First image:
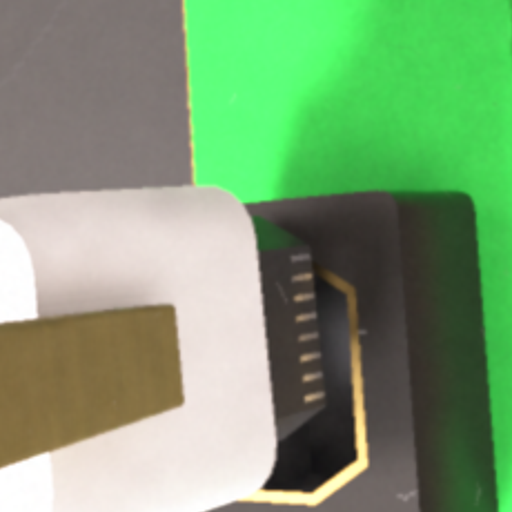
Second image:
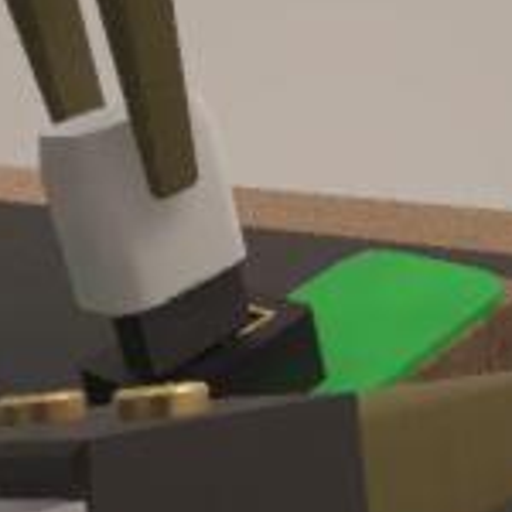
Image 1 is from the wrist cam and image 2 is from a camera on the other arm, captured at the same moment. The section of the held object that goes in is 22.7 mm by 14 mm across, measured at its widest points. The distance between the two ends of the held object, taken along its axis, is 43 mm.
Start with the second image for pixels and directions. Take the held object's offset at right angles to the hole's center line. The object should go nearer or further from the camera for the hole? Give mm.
Further, 4.9 mm.
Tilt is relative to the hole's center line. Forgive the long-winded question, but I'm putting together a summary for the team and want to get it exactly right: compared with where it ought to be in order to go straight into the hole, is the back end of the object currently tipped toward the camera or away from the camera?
Away
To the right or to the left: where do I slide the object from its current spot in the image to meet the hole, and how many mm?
To the right, 2.9 mm
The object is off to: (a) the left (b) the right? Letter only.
a
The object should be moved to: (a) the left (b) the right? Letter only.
b
